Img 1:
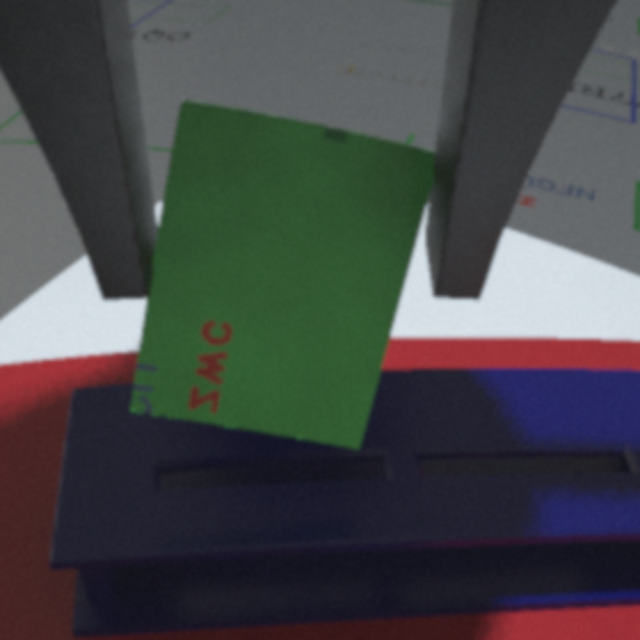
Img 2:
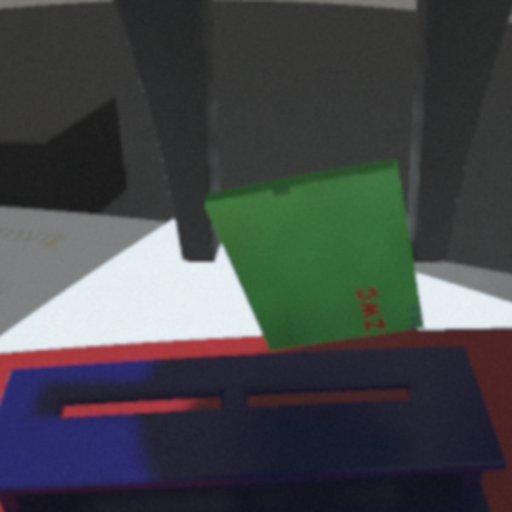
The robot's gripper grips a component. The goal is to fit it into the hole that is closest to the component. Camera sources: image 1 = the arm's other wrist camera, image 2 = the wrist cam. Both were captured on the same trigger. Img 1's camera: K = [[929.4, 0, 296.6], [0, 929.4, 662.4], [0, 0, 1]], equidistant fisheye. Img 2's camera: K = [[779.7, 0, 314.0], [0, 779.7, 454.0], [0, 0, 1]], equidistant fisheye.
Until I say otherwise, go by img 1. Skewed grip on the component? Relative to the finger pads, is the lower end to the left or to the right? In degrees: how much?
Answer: left, 12°
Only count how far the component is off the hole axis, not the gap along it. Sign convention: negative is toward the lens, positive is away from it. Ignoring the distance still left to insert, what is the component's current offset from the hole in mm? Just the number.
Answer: -3
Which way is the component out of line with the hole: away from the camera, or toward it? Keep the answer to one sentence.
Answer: It is out of line toward the camera.
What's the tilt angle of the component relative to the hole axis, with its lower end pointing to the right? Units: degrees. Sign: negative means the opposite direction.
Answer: -13
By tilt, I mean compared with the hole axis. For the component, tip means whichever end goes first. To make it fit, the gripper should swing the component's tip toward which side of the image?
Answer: Right
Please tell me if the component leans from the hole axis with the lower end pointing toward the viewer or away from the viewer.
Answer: toward
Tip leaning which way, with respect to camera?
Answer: Toward the camera.
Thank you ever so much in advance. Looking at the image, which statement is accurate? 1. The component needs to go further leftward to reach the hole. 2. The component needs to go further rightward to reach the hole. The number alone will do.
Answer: 2
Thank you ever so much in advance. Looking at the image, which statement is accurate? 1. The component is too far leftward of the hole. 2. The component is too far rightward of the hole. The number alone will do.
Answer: 1
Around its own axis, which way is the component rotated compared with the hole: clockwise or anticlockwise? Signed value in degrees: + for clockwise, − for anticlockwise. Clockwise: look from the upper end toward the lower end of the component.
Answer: +4
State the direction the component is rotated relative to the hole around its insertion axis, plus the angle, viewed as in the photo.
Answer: clockwise, 4°
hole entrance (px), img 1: (272,468)
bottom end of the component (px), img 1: (245,425)
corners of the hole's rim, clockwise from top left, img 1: (158,463), (382,451), (387,474), (158,487)
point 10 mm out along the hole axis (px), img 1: (270,401)
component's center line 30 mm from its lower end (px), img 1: (307,142)
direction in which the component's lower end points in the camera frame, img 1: [-0.21, 0.76, 0.62]
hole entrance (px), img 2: (329,392)
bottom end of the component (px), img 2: (345,334)
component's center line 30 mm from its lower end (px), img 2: (302,191)
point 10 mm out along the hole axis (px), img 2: (329,340)
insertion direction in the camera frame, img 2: [0.00, 0.72, 0.69]
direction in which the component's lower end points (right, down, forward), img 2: [0.21, 0.47, 0.86]
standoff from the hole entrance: 9 mm
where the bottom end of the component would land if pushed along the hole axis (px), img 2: (344,380)
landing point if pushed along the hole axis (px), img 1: (249,486)
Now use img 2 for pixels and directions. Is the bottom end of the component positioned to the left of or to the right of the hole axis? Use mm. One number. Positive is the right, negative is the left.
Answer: +2
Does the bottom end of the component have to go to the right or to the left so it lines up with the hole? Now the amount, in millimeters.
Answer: left, 2 mm
